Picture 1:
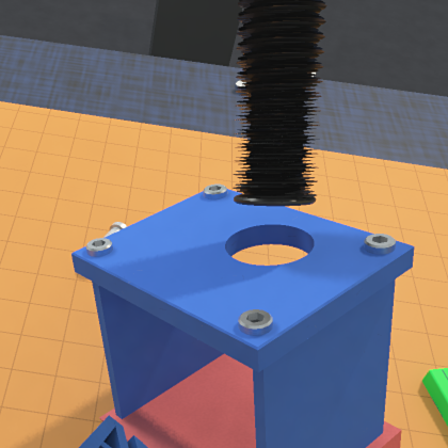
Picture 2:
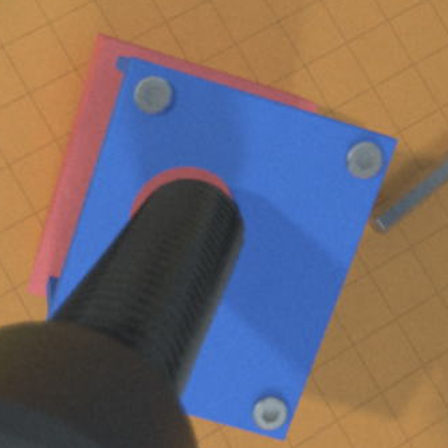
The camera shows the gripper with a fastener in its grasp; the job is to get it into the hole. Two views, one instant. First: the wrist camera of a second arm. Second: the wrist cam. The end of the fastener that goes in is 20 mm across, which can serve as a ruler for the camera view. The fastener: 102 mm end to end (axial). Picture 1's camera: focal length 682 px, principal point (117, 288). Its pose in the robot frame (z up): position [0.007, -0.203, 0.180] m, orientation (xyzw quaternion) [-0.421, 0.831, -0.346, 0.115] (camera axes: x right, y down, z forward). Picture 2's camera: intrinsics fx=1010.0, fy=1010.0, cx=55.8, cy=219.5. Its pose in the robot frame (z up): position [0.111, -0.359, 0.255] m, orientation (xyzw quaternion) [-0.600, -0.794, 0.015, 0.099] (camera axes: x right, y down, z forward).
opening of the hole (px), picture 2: (184, 222)
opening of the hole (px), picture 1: (269, 243)
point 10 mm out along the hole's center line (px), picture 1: (268, 206)
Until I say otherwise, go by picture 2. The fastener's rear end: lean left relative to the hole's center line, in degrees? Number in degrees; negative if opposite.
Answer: 19
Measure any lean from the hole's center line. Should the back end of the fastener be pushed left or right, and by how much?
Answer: Right, 19°
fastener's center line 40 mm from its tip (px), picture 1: (280, 24)
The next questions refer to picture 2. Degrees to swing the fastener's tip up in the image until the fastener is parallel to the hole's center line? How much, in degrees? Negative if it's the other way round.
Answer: -5
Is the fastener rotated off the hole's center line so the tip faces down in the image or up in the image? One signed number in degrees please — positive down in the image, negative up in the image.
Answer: -5
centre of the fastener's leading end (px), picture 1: (274, 202)
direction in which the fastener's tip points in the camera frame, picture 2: [0.30, -0.29, 0.91]
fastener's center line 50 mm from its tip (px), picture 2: (126, 337)
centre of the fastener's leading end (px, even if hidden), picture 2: (190, 228)
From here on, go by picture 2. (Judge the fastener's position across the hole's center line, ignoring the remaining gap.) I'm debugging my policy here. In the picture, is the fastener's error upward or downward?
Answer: Upward
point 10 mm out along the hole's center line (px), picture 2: (193, 234)
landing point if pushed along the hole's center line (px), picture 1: (274, 243)
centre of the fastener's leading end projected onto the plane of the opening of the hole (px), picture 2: (181, 215)
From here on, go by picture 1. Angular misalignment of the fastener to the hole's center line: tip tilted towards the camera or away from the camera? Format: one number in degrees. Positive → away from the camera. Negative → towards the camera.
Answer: -19
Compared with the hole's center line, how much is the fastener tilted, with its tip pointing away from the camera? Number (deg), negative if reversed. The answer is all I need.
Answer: -19
